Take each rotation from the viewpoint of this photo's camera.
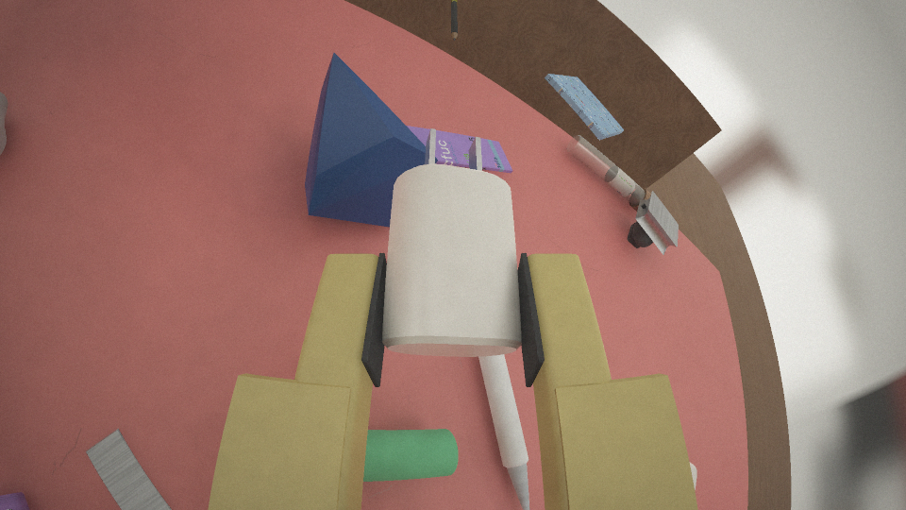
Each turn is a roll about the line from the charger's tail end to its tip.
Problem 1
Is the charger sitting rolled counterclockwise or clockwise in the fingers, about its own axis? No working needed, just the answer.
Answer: clockwise
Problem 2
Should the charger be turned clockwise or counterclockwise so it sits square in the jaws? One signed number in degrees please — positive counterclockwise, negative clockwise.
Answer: 15
